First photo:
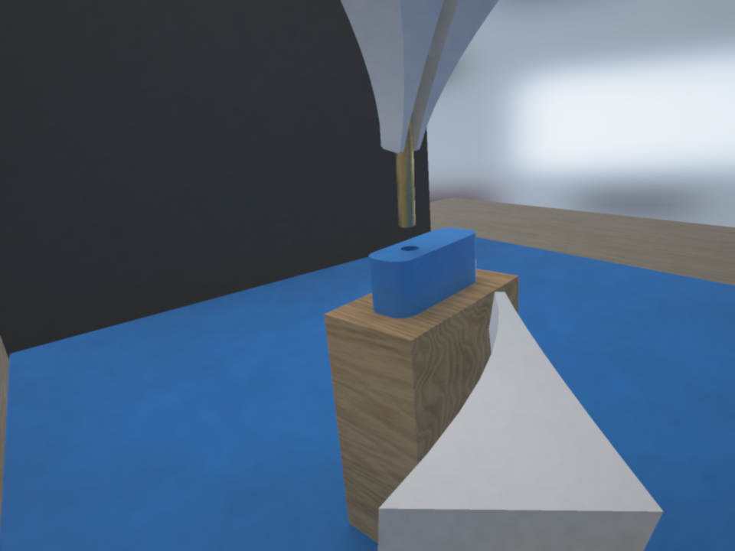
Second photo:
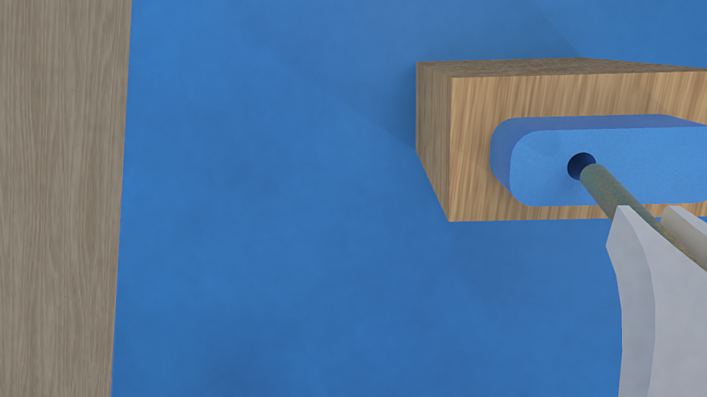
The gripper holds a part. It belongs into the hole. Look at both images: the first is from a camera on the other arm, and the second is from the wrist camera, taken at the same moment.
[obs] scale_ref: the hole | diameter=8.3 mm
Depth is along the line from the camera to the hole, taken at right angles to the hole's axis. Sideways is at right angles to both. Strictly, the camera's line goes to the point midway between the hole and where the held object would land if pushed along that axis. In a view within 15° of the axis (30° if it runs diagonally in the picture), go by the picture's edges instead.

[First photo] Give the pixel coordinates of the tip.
(407, 224)
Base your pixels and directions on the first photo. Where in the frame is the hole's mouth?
(409, 248)
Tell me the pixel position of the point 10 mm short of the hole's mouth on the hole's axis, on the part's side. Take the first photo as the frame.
(408, 226)
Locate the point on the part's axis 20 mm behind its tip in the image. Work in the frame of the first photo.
(405, 179)
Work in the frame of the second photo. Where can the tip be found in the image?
(594, 176)
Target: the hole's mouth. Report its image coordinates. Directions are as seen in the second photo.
(581, 166)
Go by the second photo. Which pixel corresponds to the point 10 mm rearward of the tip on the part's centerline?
(606, 190)
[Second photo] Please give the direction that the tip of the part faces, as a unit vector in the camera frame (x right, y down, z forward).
[0.11, -0.38, 0.92]
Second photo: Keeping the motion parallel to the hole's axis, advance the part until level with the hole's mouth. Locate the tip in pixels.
(577, 166)
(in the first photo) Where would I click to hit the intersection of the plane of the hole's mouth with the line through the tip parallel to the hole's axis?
(408, 248)
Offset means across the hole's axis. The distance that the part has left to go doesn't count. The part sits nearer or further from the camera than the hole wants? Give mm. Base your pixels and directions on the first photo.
Nearer, 1 mm.
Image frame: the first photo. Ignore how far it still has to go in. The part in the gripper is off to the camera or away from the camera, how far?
To the camera, 1 mm.
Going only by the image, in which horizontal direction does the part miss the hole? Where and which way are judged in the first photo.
Leftward
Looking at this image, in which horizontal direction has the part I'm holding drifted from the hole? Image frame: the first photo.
To the left.
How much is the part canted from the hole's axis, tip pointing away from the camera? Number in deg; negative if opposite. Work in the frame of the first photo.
+8
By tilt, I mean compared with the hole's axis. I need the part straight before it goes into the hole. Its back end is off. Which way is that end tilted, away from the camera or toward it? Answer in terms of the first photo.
Toward the camera.
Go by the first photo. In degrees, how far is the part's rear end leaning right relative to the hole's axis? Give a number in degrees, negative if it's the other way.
+1
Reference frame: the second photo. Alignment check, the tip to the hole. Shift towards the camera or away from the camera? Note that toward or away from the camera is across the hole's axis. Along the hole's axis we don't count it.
away
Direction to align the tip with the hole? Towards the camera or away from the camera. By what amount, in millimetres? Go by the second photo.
1 mm away
